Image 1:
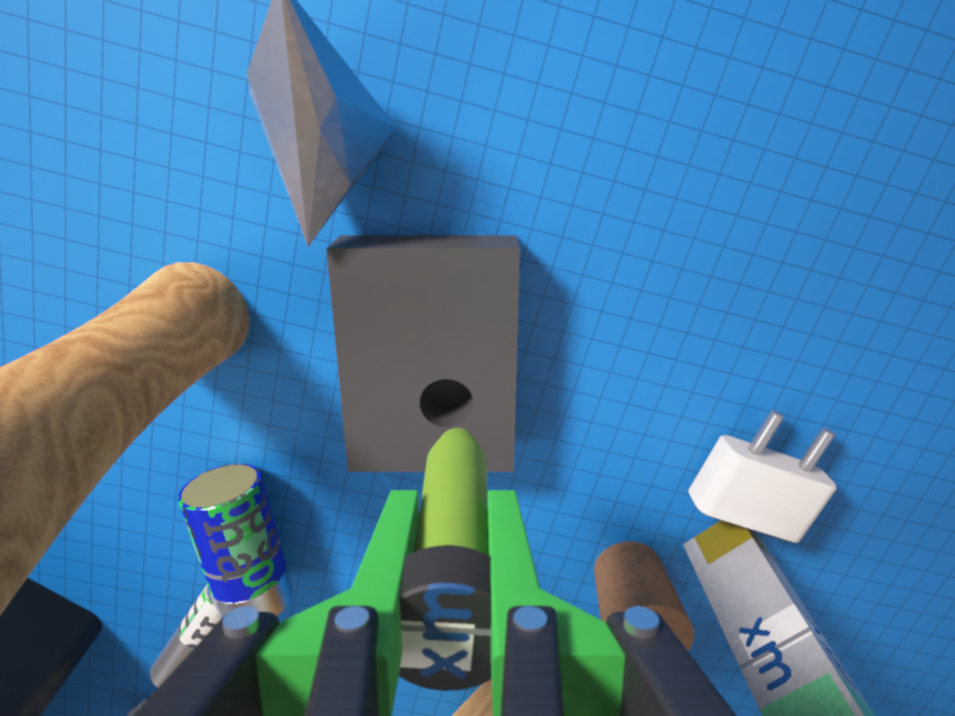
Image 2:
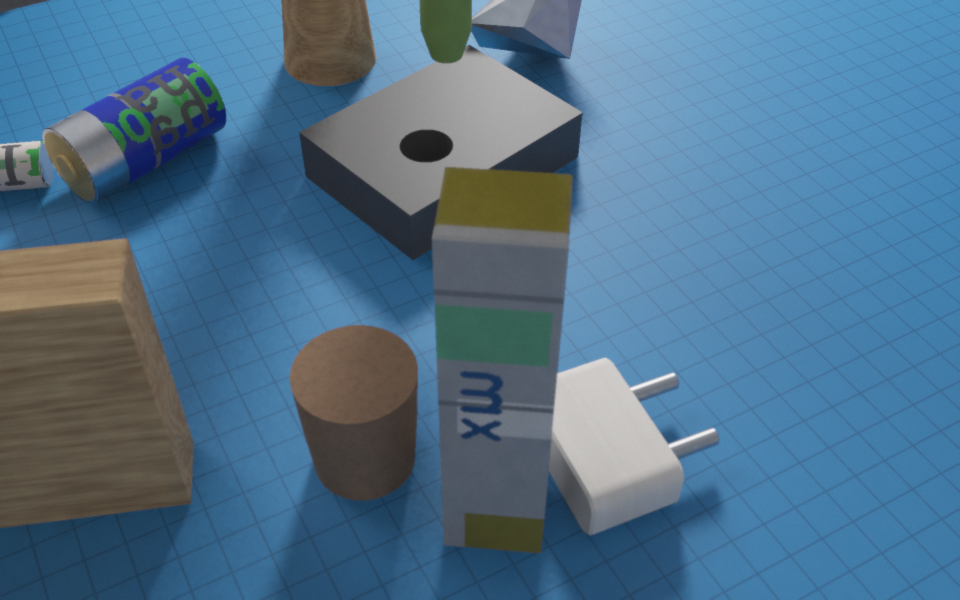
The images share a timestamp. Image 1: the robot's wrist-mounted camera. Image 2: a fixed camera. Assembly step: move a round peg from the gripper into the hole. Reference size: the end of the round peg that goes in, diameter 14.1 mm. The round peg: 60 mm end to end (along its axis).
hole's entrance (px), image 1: (446, 403)
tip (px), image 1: (457, 444)
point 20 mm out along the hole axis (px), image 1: (443, 437)
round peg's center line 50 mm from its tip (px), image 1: (449, 593)
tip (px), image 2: (446, 54)
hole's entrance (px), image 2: (426, 145)
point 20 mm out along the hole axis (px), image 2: (424, 90)
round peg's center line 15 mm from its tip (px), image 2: (445, 6)
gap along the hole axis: 32.0 mm
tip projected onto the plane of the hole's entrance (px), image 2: (448, 145)
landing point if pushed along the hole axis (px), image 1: (460, 388)
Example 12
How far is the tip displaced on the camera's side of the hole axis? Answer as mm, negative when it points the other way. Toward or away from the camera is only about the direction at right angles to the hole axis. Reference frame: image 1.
5.4
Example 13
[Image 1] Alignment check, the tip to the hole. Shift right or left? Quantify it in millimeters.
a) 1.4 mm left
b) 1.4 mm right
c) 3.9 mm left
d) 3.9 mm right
c
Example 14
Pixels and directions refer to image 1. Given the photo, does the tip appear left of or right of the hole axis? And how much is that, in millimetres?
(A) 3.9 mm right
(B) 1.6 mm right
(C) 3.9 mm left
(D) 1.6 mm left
A
